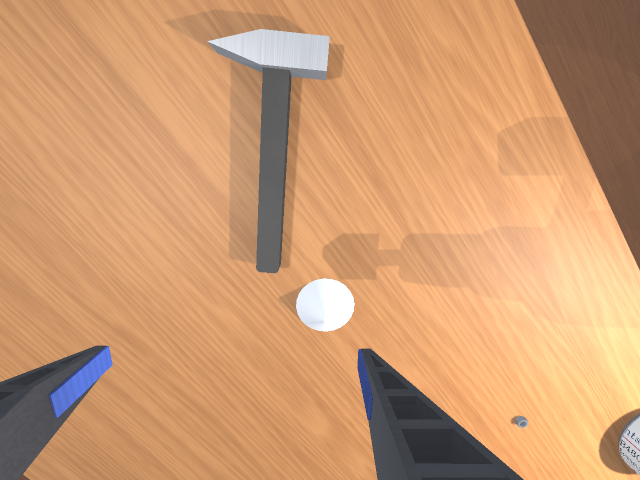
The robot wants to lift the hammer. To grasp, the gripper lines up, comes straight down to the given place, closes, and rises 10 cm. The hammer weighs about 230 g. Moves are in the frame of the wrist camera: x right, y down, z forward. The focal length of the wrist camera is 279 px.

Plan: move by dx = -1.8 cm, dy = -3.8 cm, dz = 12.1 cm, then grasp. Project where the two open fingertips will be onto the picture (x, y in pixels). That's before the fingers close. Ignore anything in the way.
(204, 242) and (314, 243)

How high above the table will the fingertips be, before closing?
1.9 cm

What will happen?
The fingers miss it, and close on air.

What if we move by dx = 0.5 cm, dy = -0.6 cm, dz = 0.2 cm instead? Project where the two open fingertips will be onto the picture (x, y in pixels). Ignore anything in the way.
(128, 336) and (369, 339)

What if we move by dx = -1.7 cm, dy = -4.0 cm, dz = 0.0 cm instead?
(61, 241) and (308, 245)

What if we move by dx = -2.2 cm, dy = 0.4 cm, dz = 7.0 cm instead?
(162, 313) and (305, 315)

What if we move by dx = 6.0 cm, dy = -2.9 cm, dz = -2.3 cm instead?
(271, 279) and (589, 284)

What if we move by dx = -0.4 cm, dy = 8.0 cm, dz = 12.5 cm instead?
(224, 390) and (331, 392)

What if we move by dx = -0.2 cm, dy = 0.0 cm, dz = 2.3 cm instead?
(146, 332) and (345, 335)

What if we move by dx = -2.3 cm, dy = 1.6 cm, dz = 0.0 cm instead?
(45, 400) and (292, 403)
